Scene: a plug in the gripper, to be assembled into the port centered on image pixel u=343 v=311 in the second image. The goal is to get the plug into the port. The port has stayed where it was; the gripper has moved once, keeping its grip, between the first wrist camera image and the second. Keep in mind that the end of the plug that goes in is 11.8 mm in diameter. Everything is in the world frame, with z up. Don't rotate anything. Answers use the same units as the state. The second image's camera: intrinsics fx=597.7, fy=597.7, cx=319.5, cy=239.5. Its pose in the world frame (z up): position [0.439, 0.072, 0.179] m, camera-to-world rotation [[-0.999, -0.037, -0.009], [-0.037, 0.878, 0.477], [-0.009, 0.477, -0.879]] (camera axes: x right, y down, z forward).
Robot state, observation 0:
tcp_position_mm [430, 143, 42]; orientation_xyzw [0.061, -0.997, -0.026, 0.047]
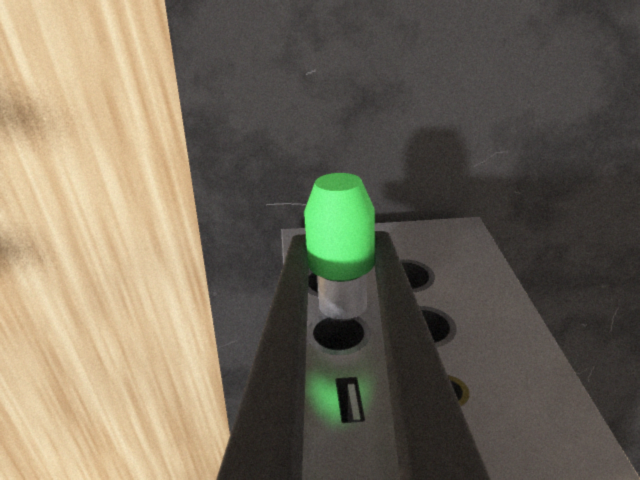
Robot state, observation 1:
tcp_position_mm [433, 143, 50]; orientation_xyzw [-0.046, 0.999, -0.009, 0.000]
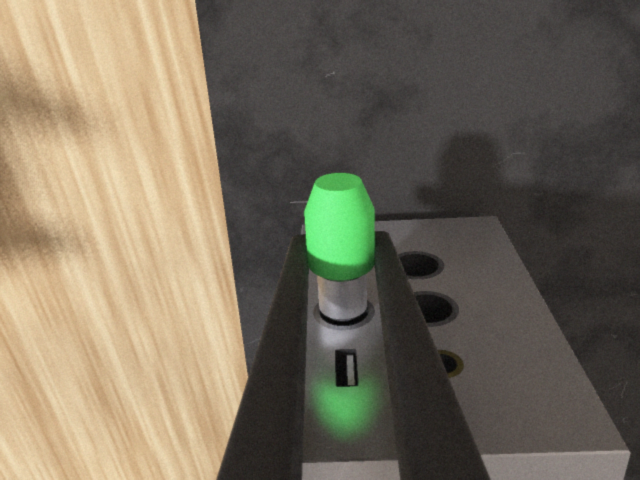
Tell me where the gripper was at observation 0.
[430, 143, 42]

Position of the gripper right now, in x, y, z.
[433, 143, 50]

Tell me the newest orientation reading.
[-0.046, 0.999, -0.009, 0.000]
